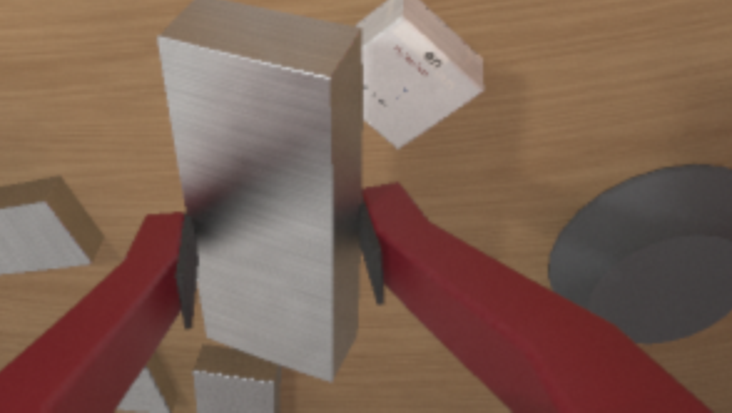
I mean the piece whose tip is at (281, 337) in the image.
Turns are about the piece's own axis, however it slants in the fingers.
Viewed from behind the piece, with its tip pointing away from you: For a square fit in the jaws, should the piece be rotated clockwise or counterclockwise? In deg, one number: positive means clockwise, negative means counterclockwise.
-31
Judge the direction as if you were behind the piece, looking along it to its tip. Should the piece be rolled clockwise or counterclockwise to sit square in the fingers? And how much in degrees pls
31 degrees counterclockwise
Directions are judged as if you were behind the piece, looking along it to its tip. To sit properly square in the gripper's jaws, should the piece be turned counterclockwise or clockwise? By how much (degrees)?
31 degrees counterclockwise
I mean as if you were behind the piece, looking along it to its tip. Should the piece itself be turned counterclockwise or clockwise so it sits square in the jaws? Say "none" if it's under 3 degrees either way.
Counterclockwise
